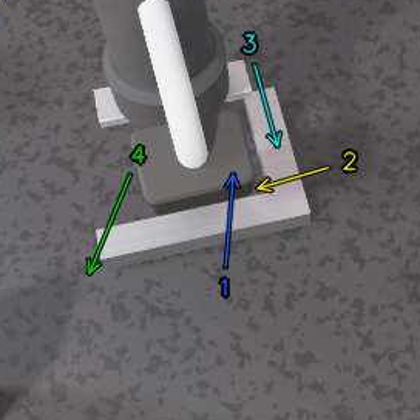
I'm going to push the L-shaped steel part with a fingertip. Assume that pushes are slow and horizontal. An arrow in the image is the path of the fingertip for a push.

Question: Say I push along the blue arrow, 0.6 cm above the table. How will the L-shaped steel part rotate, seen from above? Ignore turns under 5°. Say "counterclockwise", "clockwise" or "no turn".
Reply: no turn
